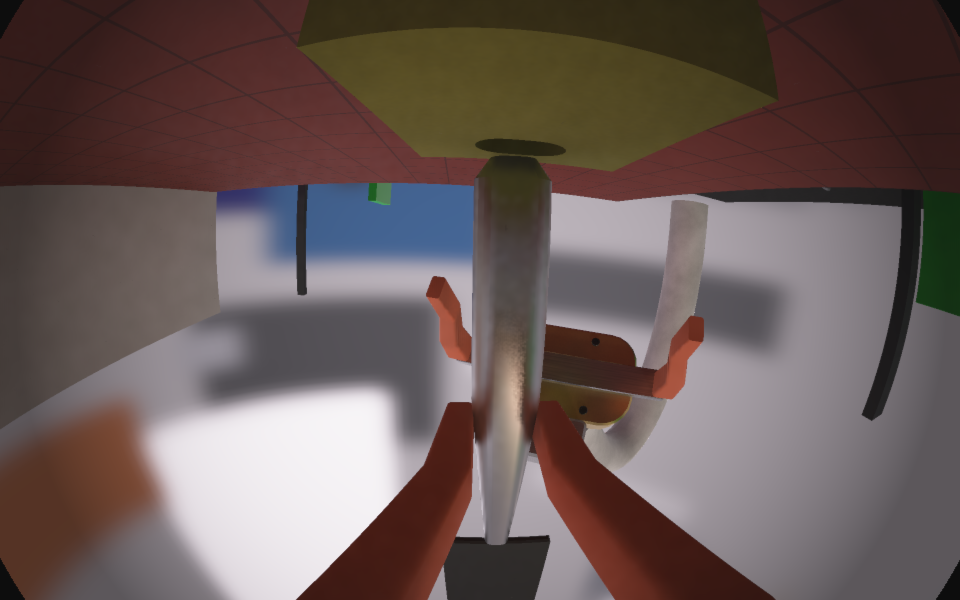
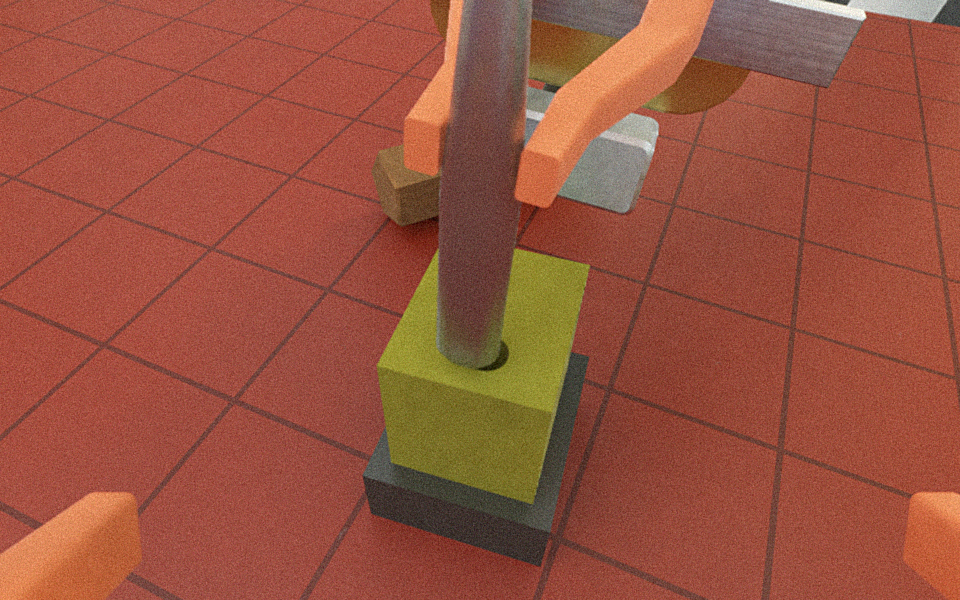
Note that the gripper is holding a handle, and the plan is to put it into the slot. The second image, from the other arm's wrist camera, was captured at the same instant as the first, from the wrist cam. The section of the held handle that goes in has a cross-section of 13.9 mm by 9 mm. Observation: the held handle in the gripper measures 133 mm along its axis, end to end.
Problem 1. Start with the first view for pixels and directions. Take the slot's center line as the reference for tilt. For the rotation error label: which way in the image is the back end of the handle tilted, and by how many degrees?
Right, 2°

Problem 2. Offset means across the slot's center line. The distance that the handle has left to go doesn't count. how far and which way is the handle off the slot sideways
1 mm left

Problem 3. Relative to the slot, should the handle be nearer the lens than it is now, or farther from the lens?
Nearer
